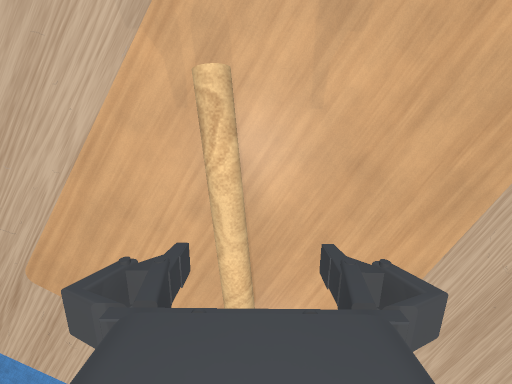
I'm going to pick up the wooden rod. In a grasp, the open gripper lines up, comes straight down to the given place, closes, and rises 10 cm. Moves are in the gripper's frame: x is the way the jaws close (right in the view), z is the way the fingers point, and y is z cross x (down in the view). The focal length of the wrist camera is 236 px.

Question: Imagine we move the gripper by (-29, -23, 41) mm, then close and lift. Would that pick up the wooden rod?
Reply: Yes.

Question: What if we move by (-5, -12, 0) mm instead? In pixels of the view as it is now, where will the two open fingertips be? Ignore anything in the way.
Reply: (179, 235) and (312, 236)

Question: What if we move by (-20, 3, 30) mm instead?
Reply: (172, 237) and (277, 238)

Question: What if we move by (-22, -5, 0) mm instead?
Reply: (148, 247) and (280, 249)

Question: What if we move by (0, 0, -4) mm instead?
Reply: (187, 261) and (322, 262)
